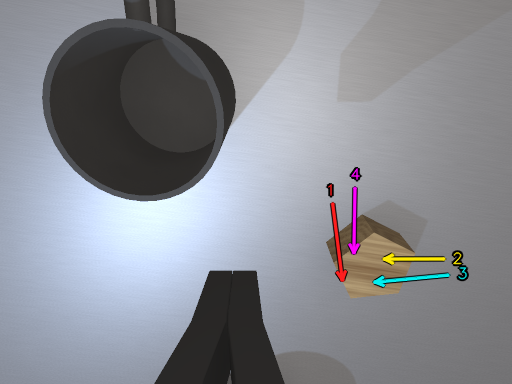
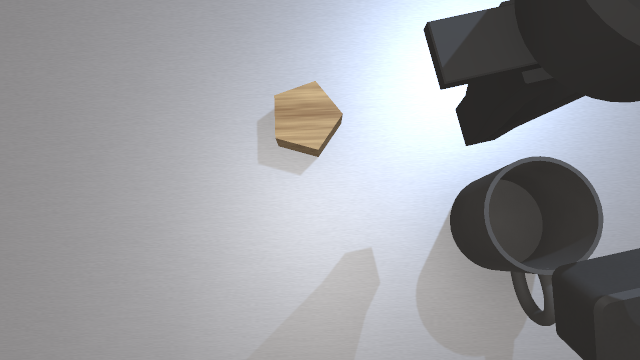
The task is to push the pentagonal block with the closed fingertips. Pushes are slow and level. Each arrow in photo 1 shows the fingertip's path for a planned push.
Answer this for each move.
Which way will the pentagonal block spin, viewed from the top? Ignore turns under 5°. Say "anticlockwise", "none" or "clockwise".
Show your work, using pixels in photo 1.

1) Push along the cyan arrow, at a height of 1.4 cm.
Center of mass: [368, 257]
Path: [448, 275] to [375, 282]
Looking along the push, its line passes 2.3 cm left of the center of mass.
Pushing on the left turns it clockwise.
Answer: clockwise
